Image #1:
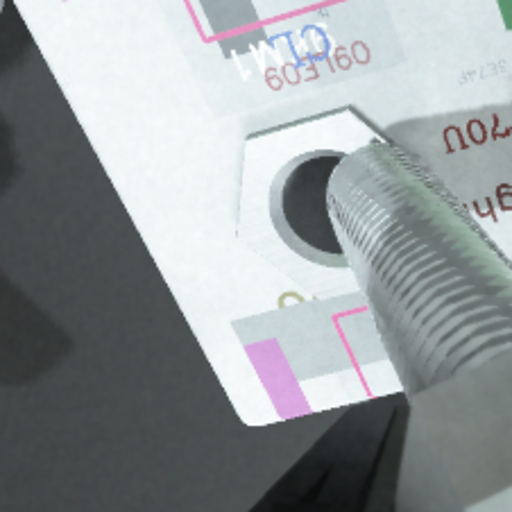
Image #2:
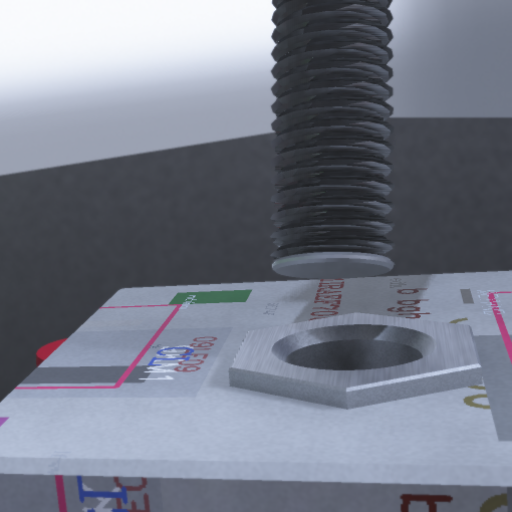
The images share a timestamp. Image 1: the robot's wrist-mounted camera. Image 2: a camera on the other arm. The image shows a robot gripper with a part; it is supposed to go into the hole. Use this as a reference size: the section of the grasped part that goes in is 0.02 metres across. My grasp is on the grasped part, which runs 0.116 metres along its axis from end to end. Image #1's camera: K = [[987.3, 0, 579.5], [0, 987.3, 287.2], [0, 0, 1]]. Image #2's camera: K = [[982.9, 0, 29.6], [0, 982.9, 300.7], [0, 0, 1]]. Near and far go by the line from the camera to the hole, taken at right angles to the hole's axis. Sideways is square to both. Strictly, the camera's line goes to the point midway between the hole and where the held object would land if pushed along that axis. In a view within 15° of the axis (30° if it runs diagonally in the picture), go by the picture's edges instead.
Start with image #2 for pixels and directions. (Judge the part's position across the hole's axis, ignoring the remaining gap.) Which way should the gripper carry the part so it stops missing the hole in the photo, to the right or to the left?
It should carry it to the right.
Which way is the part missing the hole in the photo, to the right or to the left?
It's missing it to the left.
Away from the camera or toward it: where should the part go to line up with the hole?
Toward it
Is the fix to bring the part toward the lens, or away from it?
Toward the lens, 13.2 mm.
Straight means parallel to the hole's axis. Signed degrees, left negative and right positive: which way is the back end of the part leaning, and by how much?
+3°
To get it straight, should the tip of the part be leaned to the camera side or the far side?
Lean it 22° to the far side.
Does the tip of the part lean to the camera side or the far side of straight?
It leans to the camera side, by 22°.
